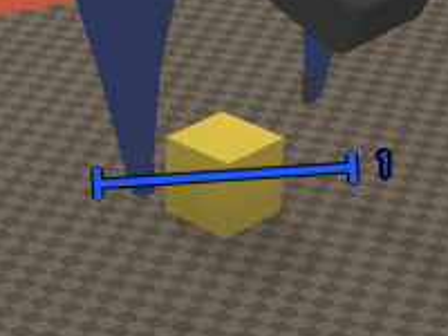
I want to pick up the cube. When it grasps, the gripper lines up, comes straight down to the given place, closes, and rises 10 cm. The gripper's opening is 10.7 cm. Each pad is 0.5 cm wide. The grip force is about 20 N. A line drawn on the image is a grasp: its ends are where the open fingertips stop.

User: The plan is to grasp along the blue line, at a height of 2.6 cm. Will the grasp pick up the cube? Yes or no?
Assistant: No
